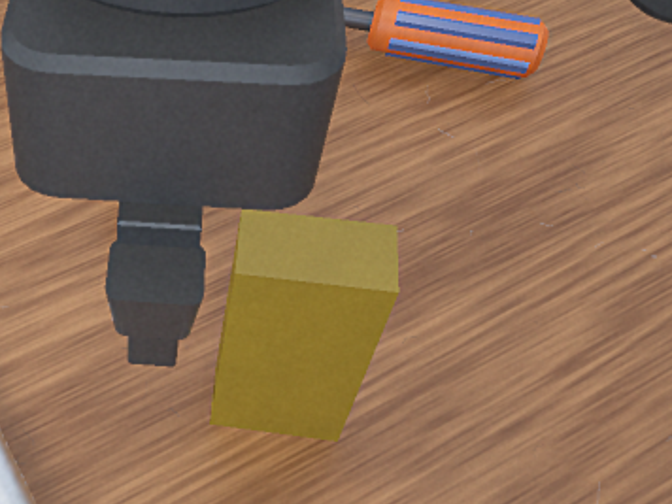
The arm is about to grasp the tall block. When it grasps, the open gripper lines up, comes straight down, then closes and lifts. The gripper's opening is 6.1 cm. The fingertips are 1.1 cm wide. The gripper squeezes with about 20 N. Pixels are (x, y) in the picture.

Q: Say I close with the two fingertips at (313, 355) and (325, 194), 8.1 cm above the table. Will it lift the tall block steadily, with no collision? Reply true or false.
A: true
